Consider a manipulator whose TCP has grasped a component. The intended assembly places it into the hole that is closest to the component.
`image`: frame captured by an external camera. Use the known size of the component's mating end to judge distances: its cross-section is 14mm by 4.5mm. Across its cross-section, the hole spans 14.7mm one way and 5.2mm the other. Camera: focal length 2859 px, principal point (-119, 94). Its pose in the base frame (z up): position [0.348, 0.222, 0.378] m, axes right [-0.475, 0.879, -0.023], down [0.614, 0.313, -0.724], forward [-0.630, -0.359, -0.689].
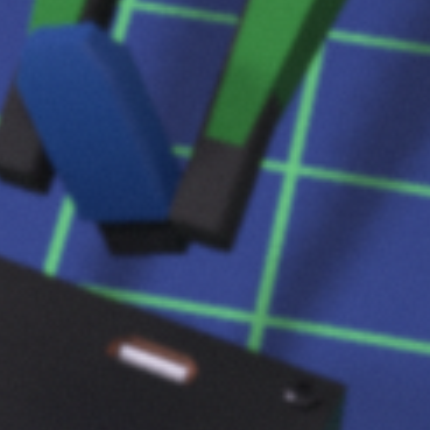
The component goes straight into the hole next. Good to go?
No. Swing the component's upper end 23 degrees right and 10 degrees towards the camera, pivoting on its bottom. Turn it 3 degrees clockwise, as seen from its upper end. Move the component 1 mm right and 7 mm towards the camera. Then guide it straight in.
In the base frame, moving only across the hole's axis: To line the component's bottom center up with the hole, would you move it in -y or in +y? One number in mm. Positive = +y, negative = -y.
4
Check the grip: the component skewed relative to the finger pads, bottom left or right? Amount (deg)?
Right, 25 degrees
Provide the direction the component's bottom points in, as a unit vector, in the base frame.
[0.01, 0.42, -0.91]
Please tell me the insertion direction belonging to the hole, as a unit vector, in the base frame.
[0.00, 0.00, -1.00]
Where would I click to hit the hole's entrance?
(153, 357)
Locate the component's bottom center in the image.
(153, 248)
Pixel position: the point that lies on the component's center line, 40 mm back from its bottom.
(65, 49)
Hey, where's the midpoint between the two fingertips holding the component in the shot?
(106, 207)
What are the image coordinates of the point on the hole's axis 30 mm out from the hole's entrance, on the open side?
(162, 231)
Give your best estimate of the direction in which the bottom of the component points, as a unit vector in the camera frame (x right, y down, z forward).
[0.39, 0.79, 0.47]
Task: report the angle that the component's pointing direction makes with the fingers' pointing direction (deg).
60 degrees
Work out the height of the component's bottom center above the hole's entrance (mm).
19 mm
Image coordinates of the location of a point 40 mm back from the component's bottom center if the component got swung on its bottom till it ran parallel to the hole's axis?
(164, 67)
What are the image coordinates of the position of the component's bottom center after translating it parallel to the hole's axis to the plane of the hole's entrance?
(148, 327)
